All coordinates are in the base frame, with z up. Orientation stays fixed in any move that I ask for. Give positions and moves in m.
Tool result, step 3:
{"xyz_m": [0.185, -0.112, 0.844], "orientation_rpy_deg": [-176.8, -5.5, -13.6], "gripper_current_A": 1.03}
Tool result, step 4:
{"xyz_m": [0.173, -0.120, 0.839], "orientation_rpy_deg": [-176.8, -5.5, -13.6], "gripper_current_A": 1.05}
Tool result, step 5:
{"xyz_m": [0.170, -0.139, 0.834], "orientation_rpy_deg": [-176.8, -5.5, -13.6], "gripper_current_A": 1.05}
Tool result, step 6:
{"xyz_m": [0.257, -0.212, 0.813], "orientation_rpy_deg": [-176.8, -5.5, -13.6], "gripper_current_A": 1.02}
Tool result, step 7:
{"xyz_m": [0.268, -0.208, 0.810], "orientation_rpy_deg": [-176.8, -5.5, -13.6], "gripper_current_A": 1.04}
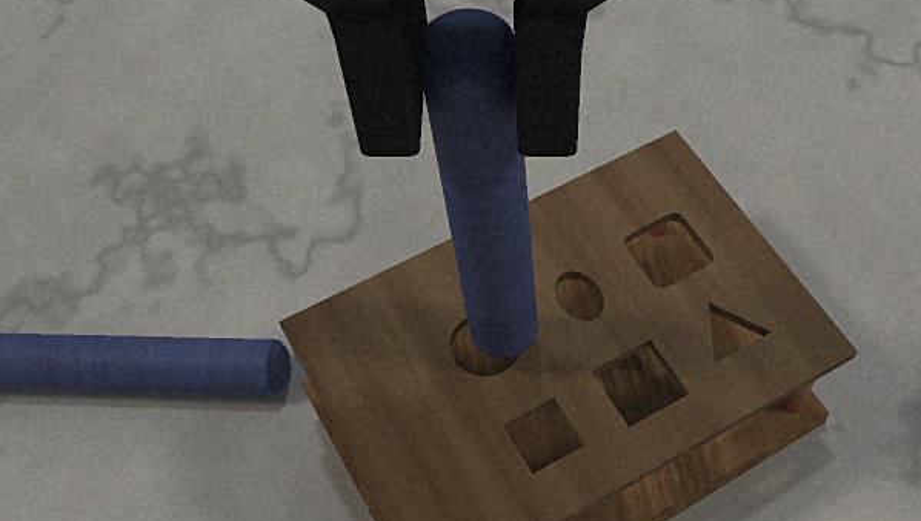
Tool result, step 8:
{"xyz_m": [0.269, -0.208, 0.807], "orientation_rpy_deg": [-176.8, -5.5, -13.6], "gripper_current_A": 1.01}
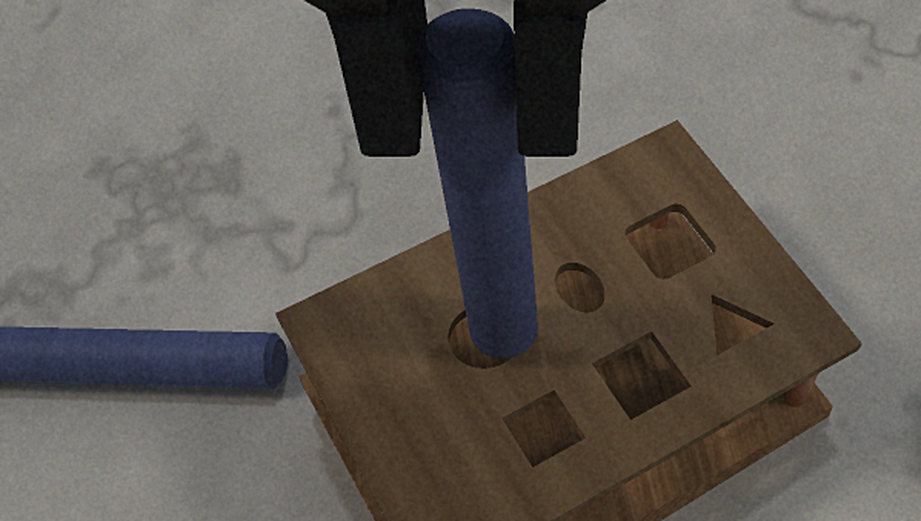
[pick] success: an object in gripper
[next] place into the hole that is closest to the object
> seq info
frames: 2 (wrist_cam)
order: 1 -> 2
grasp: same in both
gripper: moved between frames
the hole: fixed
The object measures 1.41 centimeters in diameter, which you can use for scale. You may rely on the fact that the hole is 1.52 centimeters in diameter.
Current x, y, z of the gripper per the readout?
[0.269, -0.208, 0.807]
